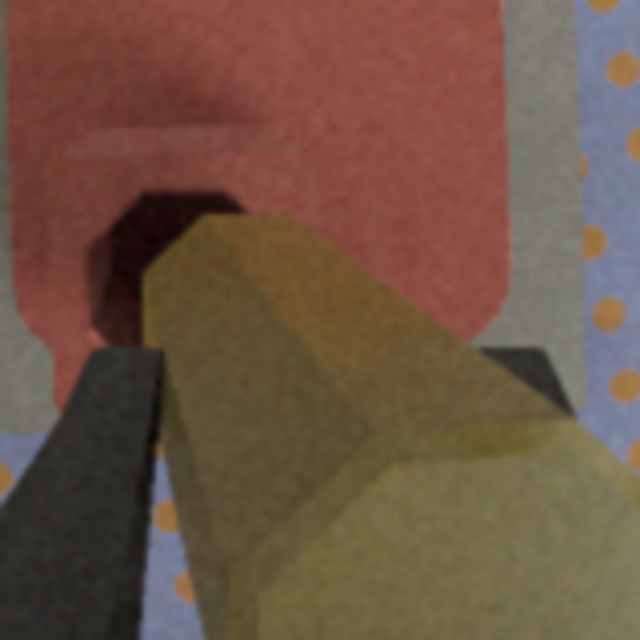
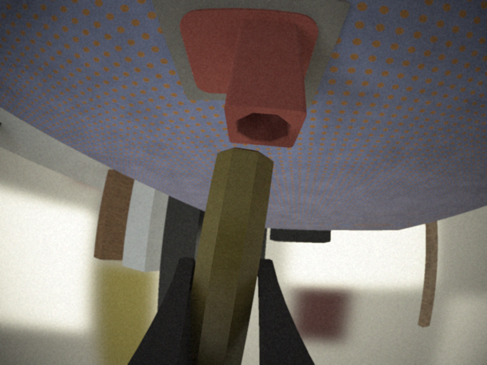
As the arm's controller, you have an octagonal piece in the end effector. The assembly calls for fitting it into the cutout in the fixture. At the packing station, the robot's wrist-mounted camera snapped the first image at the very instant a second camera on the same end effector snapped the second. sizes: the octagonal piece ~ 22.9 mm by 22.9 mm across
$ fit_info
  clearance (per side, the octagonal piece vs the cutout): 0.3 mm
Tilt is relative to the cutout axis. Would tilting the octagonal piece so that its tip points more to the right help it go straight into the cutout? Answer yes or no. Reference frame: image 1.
yes

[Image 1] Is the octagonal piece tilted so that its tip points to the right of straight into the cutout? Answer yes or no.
no

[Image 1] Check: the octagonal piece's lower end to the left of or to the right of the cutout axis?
Right

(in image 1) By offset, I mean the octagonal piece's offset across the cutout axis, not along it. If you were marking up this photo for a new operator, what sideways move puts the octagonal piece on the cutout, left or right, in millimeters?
Left, 6.7 mm

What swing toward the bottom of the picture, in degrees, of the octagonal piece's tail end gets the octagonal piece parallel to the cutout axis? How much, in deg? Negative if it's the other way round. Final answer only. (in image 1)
0

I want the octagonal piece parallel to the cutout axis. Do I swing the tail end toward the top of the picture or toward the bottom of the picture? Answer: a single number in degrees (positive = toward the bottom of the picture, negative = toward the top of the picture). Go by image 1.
0

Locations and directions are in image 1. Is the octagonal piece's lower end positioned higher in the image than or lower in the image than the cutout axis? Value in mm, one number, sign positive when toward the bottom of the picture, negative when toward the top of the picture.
+0.4
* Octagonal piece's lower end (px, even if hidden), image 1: x=246, y=314
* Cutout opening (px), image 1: x=186, y=288
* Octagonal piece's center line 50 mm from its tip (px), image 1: x=318, y=425
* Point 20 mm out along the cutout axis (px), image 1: x=185, y=317
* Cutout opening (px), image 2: x=263, y=129
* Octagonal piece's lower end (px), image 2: x=245, y=159
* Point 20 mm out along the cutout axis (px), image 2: x=260, y=170
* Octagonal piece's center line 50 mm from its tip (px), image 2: x=225, y=280
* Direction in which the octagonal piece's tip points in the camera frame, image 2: [0.16, -0.96, 0.25]
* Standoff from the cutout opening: 15.7 mm
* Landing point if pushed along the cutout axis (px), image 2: x=248, y=127
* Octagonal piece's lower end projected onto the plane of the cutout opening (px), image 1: x=241, y=292
